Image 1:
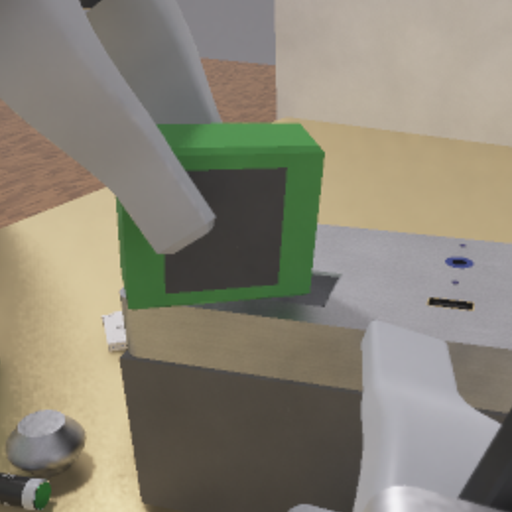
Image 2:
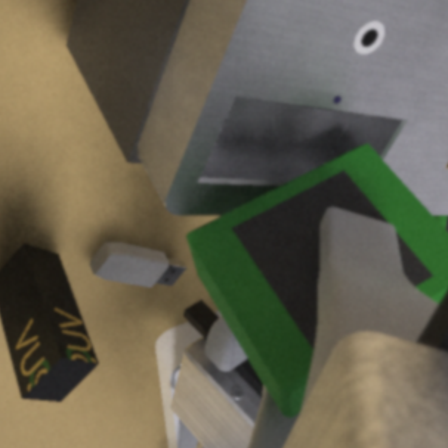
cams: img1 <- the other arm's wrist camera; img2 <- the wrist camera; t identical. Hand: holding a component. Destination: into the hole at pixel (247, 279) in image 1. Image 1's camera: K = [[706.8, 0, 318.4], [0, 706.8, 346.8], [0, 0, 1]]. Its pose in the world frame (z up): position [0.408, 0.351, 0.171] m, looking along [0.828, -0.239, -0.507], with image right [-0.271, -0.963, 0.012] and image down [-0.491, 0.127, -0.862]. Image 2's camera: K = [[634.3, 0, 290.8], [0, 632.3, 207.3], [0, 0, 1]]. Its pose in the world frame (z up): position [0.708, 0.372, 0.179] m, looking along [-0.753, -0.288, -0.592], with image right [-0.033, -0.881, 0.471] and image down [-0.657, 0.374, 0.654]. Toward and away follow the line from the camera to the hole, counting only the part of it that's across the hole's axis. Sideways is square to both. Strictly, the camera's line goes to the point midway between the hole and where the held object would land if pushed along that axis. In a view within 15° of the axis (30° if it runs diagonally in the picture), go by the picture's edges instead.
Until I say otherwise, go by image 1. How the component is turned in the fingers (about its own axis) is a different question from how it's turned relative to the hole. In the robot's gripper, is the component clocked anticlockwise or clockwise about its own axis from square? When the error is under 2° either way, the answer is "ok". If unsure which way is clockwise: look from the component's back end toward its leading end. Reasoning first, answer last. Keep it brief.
Across its leading end, its midline runs from [129, 293] to [295, 280]
Square in the fingers, that would run from [136, 271] to [296, 302]
So it's rolled about 29° anticlockwise
Answer: anticlockwise
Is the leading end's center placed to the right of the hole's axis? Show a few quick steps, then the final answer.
Leading end at [215, 286], hole at [247, 279]
Gap along the axis ≈ 3.9 mm
Pushed straight in, it lands at [216, 299]
Its miss has a component of 31.9 px to the left
Scale that way ≈ 3.41 px/mm
Offset = 31.9 / 3.41 = 9.4 mm
Answer: no
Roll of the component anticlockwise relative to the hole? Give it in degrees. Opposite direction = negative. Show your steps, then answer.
Across its leading end, its midline runs from [129, 293] to [295, 280]
Matched to the hole, that would run from [138, 269] to [295, 304]
So it's rolled about 33° anticlockwise
Answer: +33
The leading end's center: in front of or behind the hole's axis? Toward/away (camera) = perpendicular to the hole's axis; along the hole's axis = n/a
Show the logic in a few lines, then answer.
Image 1: leading end at [215, 286], hole at [247, 279]
Image 2: leading end at [279, 206], hole at [310, 149]
Let g be the gap along the axis, d the offset away from image 1's camera, and s the offset to the right in image 1
s ≈ -9.3 mm
In image 1 it looks -1.8 mm out along the axis: 0.91 g + 0.42 d + 0.01 s = -1.8
In image 2 it looks 6.2 mm out along the axis: 0.77 g - 0.52 d + 0.37 s = 6.2
Solving: g = 4.0 mm, d = -12.7 mm
Answer: in front
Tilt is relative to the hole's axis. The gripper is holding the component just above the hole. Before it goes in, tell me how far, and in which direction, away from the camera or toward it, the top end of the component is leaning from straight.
6 degrees, toward the camera
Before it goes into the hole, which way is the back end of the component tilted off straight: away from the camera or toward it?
The back end is tilted 6° toward the camera.
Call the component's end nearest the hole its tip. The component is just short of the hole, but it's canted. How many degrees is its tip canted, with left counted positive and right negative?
+4°
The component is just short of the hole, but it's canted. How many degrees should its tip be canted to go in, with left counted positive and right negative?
-4°
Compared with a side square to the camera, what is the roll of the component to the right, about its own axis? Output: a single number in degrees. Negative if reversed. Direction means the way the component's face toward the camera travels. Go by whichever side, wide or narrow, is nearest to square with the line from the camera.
+12
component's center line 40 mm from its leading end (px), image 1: [218, 150]
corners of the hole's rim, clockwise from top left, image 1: [151, 283], [181, 256], [339, 274], [322, 305]
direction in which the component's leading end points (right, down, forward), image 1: [-0.10, 0.81, 0.58]
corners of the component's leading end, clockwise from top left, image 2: [189, 231], [360, 145], [355, 184], [199, 266]
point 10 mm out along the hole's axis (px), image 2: [331, 174]
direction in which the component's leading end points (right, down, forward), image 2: [-0.52, -0.70, 0.49]
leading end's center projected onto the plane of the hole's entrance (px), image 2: [272, 196]
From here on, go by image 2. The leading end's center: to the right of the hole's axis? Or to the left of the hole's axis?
left
